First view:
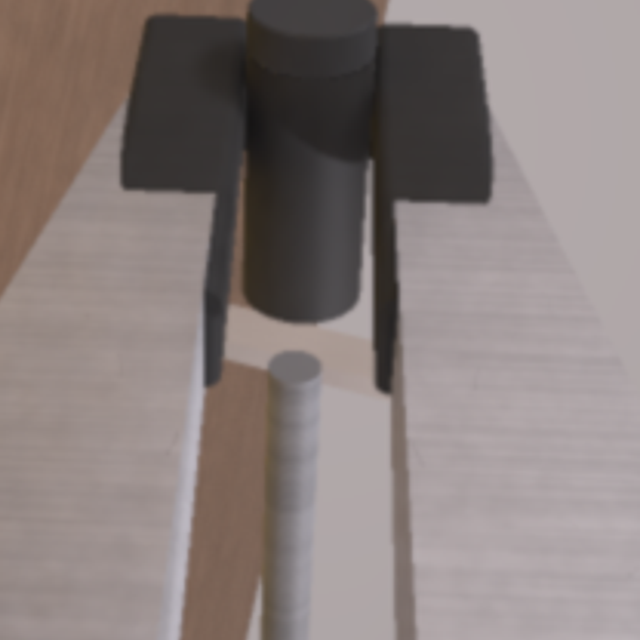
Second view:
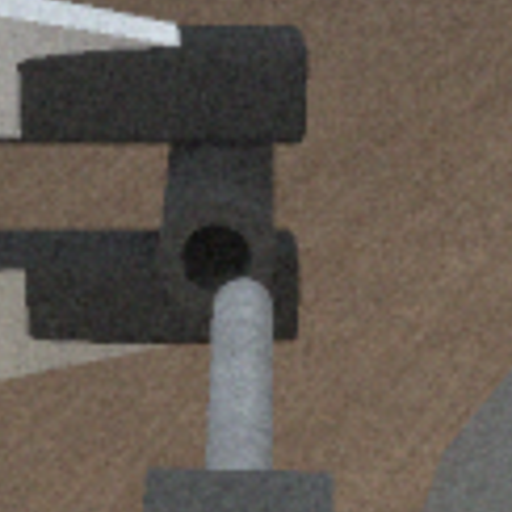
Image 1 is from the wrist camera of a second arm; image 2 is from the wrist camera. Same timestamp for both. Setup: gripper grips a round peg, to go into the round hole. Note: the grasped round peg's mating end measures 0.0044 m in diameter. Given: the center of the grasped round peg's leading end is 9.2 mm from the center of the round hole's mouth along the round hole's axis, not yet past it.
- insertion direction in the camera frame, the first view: [0.03, -0.87, -0.49]
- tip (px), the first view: (295, 366)
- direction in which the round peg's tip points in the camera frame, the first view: [0.03, -0.87, -0.49]
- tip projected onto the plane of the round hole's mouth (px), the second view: (244, 262)
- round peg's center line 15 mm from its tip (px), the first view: (289, 506)
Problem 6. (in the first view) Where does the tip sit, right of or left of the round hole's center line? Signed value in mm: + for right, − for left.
-0.3
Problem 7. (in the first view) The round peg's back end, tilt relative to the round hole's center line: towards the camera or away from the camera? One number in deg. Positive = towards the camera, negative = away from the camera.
0
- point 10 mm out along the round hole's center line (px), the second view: (213, 308)
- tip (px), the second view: (243, 307)
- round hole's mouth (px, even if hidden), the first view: (301, 289)
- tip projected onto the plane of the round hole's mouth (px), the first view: (298, 273)
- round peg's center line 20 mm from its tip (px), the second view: (240, 422)
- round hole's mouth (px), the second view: (216, 258)
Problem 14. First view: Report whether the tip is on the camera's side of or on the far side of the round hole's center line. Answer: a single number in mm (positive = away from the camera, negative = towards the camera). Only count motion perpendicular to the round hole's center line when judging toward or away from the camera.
2.2
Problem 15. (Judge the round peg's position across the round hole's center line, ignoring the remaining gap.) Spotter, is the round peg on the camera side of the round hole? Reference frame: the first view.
No
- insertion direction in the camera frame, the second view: [0.01, -0.57, 0.82]
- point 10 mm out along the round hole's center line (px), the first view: (297, 391)
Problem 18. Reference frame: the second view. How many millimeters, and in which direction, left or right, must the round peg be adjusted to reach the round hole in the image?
2.2 mm, left
